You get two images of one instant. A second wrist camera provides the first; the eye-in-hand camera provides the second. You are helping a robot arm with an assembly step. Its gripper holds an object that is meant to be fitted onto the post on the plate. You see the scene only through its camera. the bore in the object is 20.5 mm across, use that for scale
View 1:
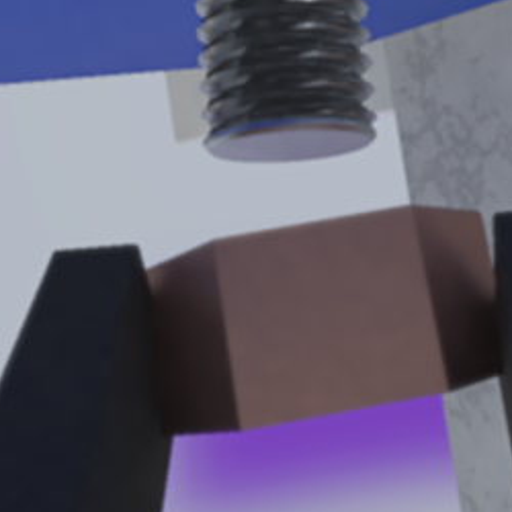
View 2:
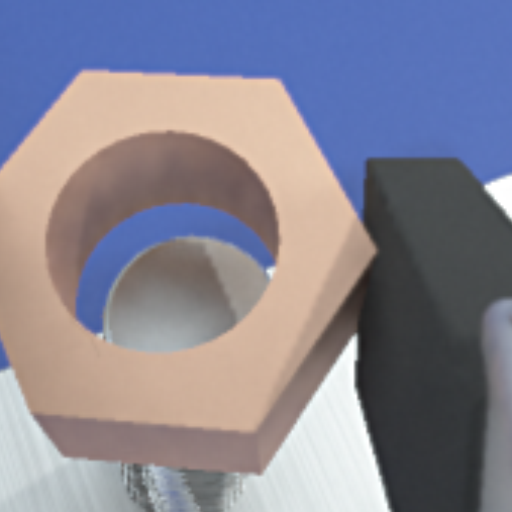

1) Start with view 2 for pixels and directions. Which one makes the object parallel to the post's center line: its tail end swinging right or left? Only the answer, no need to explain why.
right
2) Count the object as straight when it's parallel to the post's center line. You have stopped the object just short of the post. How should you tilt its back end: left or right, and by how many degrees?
Right, 6°
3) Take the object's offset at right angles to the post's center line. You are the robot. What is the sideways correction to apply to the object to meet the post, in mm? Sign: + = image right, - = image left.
+1.7 mm
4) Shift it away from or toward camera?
Away
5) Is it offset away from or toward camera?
Toward
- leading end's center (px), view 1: (312, 239)
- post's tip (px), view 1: (291, 147)
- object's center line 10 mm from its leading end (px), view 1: (328, 334)
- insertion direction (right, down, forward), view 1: [-0.08, -0.96, 0.25]
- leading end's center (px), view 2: (178, 300)
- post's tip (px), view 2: (194, 318)
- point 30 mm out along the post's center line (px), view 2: (201, 209)
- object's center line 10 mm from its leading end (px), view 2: (169, 264)
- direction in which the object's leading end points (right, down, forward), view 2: [0.11, 0.49, 0.86]
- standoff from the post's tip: 10.5 mm
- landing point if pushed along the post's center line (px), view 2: (177, 332)
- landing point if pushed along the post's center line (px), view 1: (305, 143)
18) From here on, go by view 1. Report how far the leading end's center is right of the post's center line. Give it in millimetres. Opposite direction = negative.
+1.6
